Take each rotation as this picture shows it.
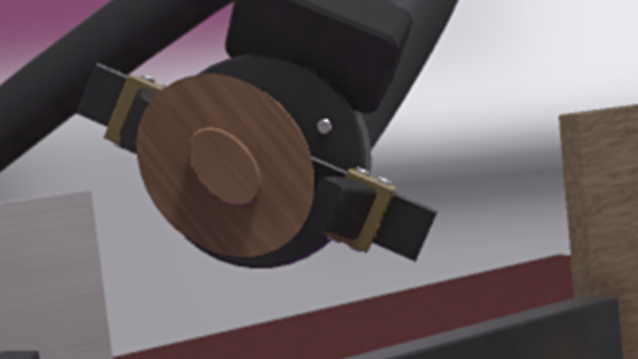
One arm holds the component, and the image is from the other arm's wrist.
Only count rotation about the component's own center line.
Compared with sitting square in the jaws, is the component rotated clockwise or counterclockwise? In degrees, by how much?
27° clockwise
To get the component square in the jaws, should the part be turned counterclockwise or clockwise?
Counterclockwise
